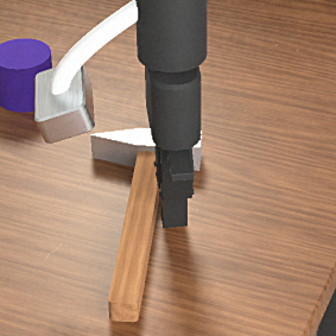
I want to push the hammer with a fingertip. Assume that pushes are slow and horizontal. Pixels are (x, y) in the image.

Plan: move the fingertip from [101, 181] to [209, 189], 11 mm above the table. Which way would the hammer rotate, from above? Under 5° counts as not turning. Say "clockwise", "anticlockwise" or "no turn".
anticlockwise
